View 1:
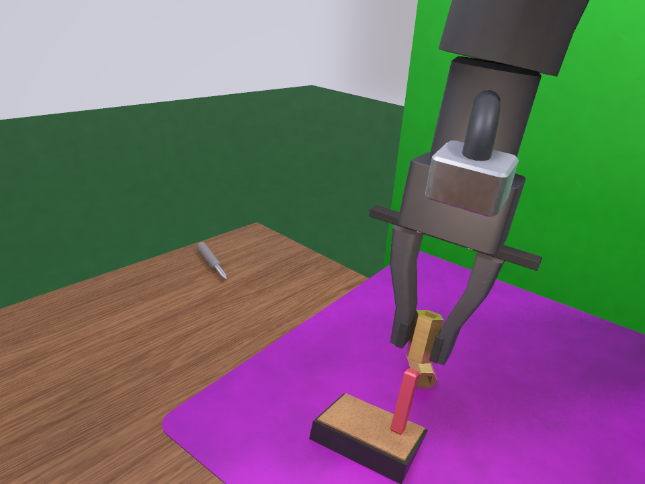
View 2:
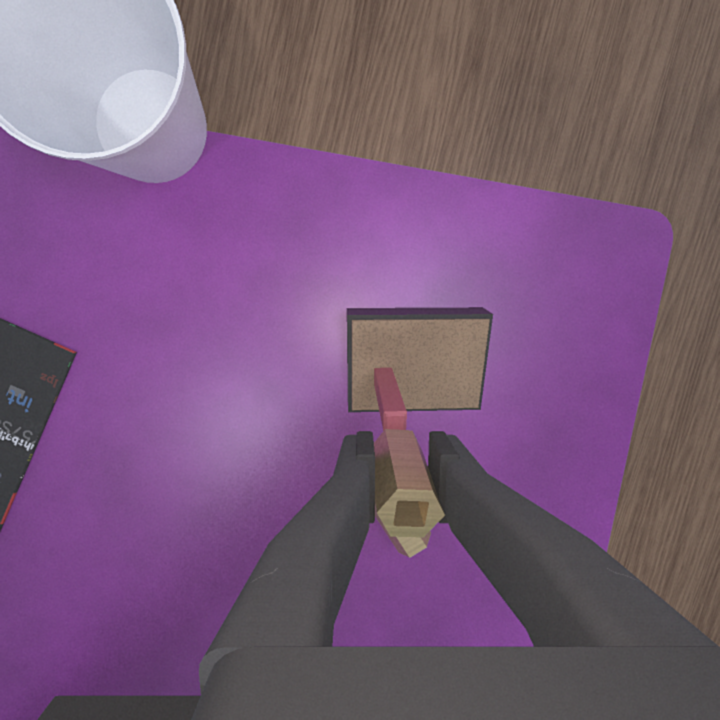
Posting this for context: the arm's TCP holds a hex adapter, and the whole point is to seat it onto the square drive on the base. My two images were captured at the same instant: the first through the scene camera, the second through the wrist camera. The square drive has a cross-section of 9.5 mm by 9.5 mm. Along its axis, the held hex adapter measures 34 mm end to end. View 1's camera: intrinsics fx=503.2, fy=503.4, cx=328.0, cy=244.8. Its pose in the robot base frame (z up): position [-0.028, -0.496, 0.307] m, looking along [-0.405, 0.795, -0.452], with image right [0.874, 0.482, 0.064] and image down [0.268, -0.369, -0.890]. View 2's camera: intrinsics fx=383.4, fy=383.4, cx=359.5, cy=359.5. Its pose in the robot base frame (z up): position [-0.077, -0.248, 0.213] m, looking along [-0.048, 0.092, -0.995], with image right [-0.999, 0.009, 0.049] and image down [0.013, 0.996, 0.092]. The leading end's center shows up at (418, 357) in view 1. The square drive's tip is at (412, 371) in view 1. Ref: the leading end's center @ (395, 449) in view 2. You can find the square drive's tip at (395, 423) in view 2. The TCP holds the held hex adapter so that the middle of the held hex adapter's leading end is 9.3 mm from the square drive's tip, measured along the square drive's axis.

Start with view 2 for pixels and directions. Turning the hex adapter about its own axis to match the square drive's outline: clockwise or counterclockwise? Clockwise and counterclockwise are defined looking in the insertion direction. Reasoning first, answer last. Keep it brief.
Across its leading end, its midline runs from (370, 448) to (420, 450)
Matched to the square drive, that would run from (370, 450) to (421, 449)
So it's rolled about 5° clockwise
Final answer: Counterclockwise

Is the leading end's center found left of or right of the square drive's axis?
Left

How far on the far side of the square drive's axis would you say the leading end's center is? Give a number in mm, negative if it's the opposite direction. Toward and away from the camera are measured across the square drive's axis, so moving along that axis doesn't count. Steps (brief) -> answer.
View 2: leading end at (395, 449), square drive at (395, 423)
View 1: leading end at (418, 357), square drive at (412, 371)
Let g be the gap along the axis, d the offset away from view 2's camera, and s the offset to the right in view 2
s ≈ -2.4 mm
In view 2 it looks 9.7 mm out along the axis: 0.52 g + 0.85 d + 0.01 s = 9.7
In view 1 it looks 10.9 mm out along the axis: 0.91 g + 0.41 d - 0.02 s = 10.9
Solving: g = 9.3 mm, d = 5.7 mm
Final answer: 5.7

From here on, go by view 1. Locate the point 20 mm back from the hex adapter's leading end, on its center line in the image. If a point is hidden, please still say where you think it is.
(425, 332)

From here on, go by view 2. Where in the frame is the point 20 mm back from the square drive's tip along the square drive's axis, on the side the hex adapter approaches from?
(403, 452)

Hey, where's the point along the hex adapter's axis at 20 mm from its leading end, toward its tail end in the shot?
(403, 483)

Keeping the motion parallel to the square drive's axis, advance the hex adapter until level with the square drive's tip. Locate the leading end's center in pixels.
(392, 436)

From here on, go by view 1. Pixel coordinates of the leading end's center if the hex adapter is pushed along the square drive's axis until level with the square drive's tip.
(416, 368)
